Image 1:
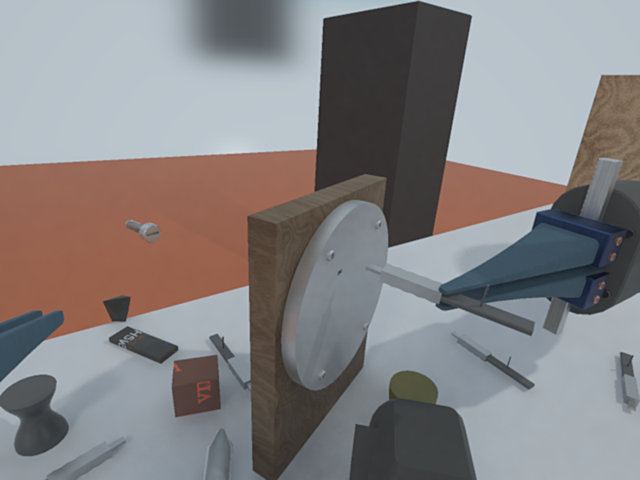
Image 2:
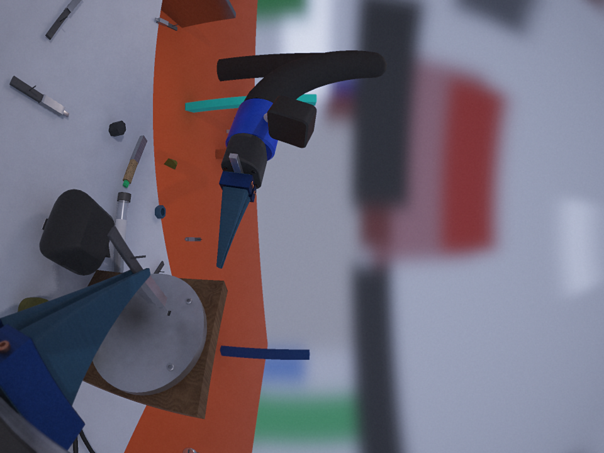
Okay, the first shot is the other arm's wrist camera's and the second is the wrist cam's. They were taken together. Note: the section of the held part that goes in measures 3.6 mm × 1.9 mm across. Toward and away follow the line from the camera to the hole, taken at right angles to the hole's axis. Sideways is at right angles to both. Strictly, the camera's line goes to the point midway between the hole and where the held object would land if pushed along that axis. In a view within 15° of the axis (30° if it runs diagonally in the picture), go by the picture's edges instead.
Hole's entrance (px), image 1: (339, 272)
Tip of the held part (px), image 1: (367, 266)
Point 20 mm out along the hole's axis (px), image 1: (380, 285)
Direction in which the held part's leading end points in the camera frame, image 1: [-0.84, -0.31, 0.44]
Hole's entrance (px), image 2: (168, 313)
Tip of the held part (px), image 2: (167, 309)
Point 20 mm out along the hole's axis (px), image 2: (157, 296)
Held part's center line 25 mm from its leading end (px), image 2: (149, 285)
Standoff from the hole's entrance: 11.6 mm
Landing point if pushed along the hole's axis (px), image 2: (174, 318)
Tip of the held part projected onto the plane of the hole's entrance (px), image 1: (344, 259)

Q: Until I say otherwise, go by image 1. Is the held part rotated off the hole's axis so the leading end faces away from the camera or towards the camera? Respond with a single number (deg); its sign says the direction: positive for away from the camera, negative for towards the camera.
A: -2.1

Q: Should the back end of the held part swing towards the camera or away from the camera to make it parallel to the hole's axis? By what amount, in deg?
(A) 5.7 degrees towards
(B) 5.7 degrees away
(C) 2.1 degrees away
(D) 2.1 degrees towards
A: D

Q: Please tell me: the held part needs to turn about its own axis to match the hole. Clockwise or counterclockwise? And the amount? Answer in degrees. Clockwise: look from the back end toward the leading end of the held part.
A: Can't tell exactly from this view: probably between 29.0 degrees clockwise and 19.0 degrees counterclockwise. I'd look again from closer, or from another side.

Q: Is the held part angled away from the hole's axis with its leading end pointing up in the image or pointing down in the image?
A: Up

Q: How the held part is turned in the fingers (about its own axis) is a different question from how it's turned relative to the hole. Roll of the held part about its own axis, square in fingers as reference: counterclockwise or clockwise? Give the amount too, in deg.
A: Unclear from this view: probably between 17.0 degrees clockwise and 31.0 degrees counterclockwise. A closer look or another angle would help.

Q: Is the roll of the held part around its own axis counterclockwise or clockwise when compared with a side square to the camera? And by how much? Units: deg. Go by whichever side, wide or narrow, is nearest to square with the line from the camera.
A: Unclear from this view: somewhere between 8.0 degrees counterclockwise and 66.0 degrees counterclockwise. A closer look or another angle would help.
